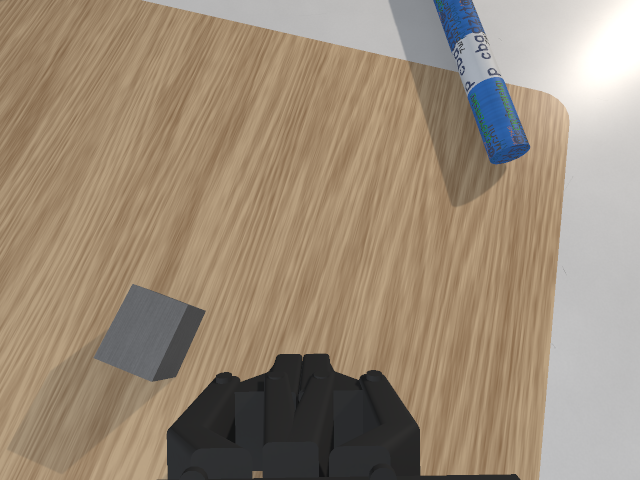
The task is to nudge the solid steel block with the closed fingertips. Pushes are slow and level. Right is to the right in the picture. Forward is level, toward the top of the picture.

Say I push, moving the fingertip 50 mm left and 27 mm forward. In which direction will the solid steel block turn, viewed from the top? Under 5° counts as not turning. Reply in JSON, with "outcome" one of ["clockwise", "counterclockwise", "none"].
{"outcome": "counterclockwise"}

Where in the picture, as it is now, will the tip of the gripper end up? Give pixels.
[170, 310]

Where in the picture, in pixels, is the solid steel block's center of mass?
[155, 332]

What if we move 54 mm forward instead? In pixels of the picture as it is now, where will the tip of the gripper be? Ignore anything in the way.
[305, 241]
